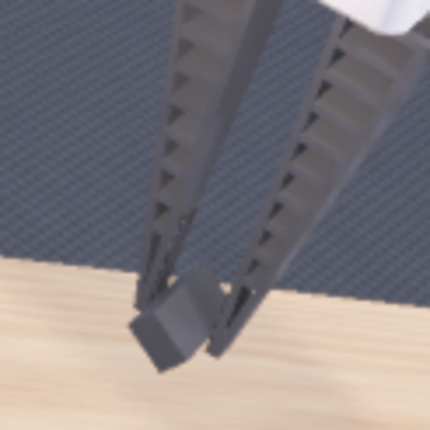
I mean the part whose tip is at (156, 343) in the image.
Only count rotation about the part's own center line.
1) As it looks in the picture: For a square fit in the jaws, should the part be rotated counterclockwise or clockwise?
Counterclockwise

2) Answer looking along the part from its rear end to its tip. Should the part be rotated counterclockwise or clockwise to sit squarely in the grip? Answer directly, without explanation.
Clockwise

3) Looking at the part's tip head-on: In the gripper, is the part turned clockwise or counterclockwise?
Clockwise
